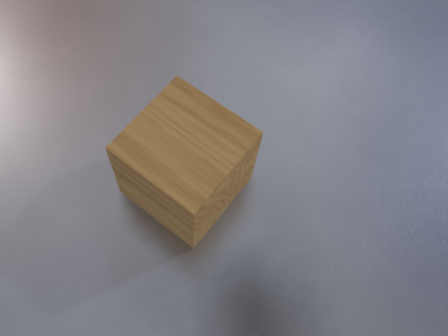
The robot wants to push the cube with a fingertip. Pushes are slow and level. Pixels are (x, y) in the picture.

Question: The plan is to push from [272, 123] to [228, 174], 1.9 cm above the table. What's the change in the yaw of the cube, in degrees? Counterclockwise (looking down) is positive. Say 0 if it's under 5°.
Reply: -31
